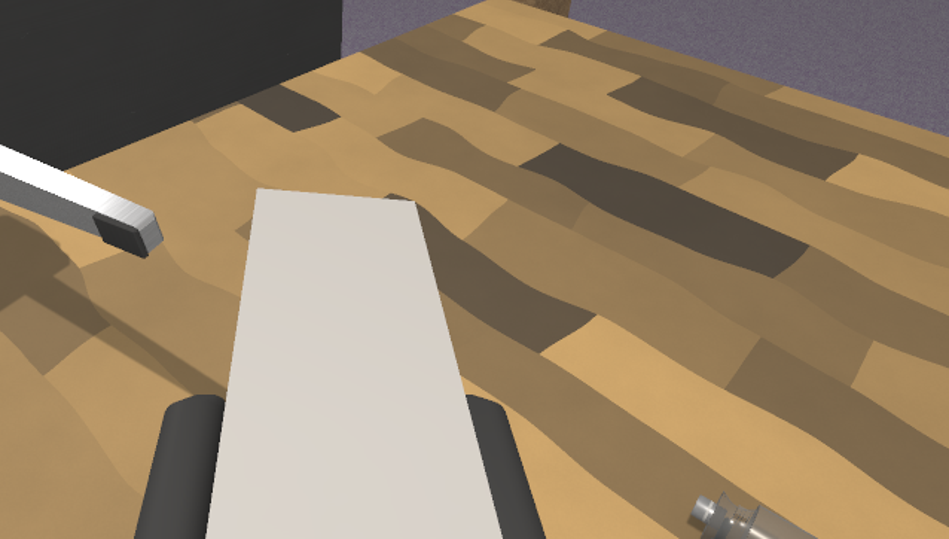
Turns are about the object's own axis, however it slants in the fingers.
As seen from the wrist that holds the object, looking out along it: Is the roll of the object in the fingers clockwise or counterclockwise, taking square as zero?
clockwise
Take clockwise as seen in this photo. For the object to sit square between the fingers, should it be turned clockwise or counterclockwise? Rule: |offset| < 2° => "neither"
counterclockwise
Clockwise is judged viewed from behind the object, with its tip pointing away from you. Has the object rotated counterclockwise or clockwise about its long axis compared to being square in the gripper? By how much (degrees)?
5.4° clockwise
